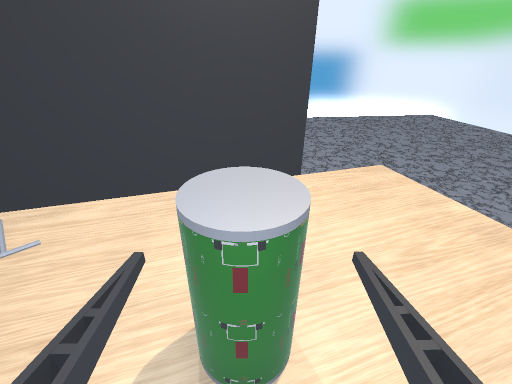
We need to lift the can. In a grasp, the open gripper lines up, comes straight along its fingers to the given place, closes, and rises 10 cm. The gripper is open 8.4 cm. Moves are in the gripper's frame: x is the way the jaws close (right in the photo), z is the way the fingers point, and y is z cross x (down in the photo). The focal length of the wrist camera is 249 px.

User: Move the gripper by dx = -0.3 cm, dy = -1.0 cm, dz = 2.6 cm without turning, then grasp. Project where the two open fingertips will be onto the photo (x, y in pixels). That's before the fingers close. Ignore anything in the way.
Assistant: [155, 202] and [332, 203]

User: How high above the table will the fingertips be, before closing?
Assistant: 12.0 cm

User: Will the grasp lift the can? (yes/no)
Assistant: yes

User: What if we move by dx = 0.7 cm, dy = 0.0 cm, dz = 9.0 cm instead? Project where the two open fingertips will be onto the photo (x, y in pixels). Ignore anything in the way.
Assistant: [201, 169] and [317, 169]

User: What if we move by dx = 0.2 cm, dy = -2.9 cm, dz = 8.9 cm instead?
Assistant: [189, 129] and [315, 130]

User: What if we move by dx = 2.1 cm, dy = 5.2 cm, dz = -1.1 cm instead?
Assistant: [203, 359] and [384, 357]

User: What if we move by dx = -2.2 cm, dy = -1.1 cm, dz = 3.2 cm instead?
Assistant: [119, 194] and [290, 194]

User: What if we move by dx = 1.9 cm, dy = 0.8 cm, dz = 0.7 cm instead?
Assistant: [198, 259] and [386, 258]

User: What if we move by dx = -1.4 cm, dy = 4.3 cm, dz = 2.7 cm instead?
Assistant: [151, 281] and [297, 280]

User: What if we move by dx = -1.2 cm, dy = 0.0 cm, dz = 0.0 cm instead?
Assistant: [114, 256] and [324, 256]

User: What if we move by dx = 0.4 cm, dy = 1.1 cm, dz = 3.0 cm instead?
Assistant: [177, 232] and [335, 232]
